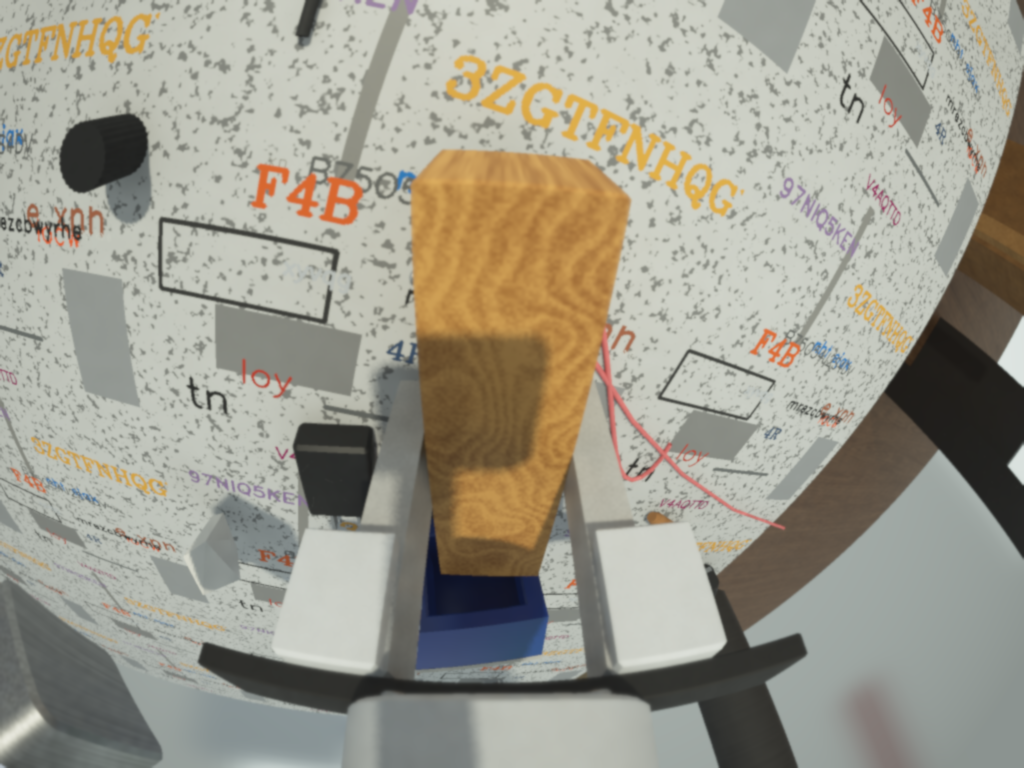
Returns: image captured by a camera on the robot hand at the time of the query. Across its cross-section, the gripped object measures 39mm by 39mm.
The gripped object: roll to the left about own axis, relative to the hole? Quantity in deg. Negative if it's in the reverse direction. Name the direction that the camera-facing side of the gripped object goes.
+8
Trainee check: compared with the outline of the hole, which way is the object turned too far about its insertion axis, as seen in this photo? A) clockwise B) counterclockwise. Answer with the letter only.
A
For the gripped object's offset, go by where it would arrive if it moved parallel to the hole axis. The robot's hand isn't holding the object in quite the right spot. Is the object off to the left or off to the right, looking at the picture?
It's off to the right.
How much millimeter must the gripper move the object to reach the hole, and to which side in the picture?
10 mm to the left
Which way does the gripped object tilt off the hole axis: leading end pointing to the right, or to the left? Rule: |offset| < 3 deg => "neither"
Left
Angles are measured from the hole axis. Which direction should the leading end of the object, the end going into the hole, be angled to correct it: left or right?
right
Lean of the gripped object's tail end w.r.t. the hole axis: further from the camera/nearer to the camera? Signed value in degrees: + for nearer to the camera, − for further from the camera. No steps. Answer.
+3
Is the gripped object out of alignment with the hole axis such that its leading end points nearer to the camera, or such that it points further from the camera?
Further
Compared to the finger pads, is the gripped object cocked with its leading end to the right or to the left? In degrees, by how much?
Left, 5 deg
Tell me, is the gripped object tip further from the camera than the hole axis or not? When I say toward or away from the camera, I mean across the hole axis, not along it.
Yes
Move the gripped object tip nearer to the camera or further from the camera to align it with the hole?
Nearer
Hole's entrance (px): (471, 568)
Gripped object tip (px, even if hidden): (489, 535)
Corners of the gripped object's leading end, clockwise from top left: (449, 498), (531, 501), (535, 575), (443, 573)
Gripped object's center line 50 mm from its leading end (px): (495, 462)
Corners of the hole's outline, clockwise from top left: (423, 536), (509, 526), (525, 603), (428, 614)
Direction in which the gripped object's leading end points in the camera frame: [-0.08, 0.77, 0.63]
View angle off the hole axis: 29 deg
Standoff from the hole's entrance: 14 mm
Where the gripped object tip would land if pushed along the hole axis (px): (491, 552)
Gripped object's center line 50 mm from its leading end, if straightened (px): (483, 456)
